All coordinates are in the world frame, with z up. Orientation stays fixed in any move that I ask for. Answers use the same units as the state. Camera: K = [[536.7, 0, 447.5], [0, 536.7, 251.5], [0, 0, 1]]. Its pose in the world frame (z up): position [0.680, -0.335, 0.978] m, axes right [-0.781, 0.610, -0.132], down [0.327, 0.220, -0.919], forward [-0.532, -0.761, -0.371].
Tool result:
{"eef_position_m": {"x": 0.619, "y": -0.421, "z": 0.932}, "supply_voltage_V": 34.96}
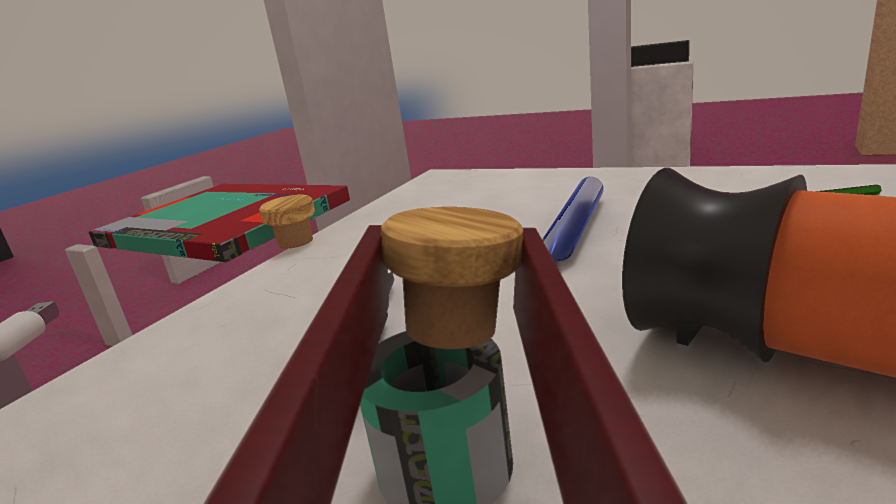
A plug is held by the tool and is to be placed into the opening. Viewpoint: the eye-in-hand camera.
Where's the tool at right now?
{"x": 0.619, "y": -0.421, "z": 0.932}
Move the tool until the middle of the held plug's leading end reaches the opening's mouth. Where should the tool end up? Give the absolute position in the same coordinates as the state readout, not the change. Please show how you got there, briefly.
Now at {"x": 0.619, "y": -0.421, "z": 0.932}
Move by {"x": 0.005, "y": -0.004, "z": -0.008}
x: 0.619 + 0.005 = 0.624
y: -0.421 - 0.004 = -0.425
z: 0.932 - 0.008 = 0.924
=> {"x": 0.624, "y": -0.425, "z": 0.924}
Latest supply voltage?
34.96 V
